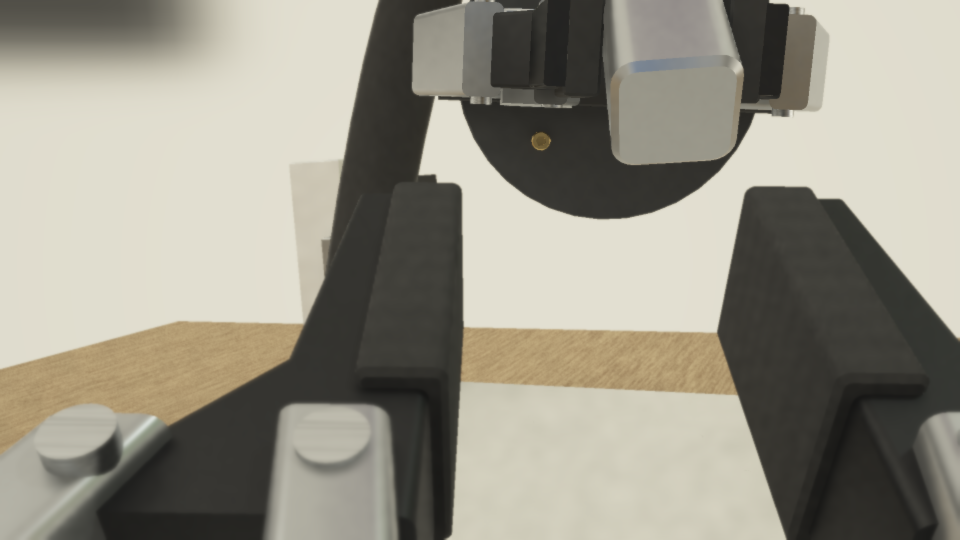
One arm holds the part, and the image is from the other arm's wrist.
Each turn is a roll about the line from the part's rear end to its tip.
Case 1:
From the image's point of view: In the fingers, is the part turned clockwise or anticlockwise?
anticlockwise

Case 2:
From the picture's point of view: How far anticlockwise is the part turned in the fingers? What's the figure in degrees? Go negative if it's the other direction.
8
